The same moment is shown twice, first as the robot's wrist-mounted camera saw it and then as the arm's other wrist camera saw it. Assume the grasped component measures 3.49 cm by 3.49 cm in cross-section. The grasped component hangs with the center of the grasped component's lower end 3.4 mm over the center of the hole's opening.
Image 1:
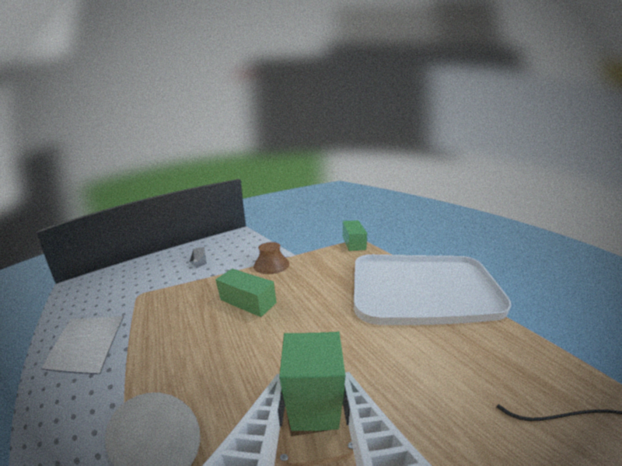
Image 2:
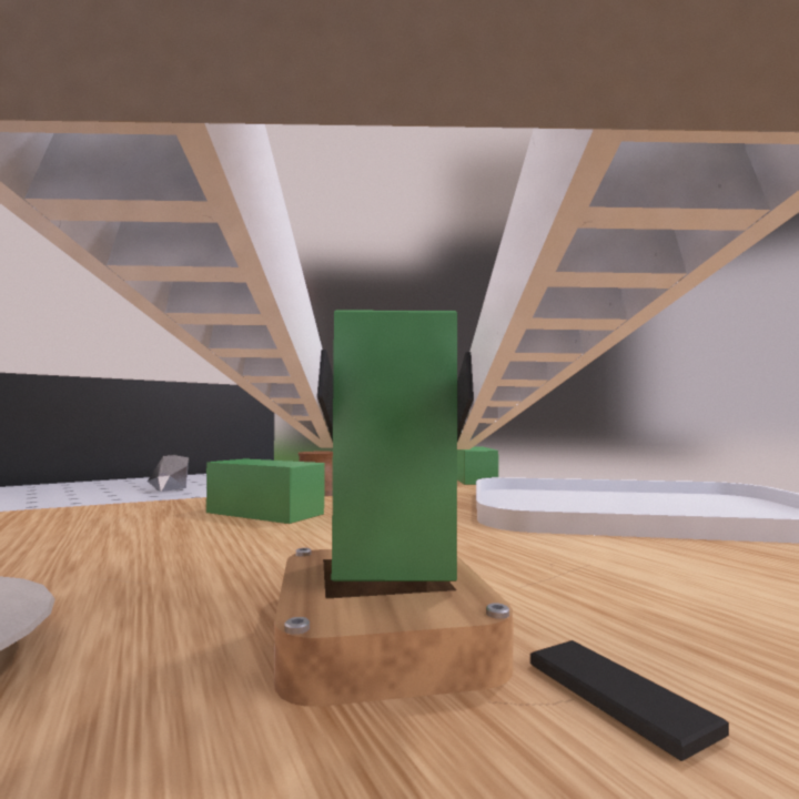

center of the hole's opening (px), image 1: (310, 413)
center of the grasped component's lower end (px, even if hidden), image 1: (314, 411)
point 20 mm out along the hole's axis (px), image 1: (309, 401)
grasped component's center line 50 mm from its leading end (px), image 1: (313, 377)
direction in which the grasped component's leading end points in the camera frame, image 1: [0.03, 0.93, 0.37]
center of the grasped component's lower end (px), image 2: (394, 562)
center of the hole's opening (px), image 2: (383, 573)
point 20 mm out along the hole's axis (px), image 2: (383, 509)
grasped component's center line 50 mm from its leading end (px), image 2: (395, 404)
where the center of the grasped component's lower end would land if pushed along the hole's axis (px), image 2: (394, 573)
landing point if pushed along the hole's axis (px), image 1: (315, 413)
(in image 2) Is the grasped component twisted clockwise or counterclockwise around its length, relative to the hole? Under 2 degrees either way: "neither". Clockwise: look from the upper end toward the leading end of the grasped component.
clockwise
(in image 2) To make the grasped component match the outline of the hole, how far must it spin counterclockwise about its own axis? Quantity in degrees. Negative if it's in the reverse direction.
10
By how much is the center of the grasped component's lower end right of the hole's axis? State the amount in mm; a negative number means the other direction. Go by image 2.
3.5
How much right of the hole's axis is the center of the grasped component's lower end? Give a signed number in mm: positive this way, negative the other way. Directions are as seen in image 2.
3.5
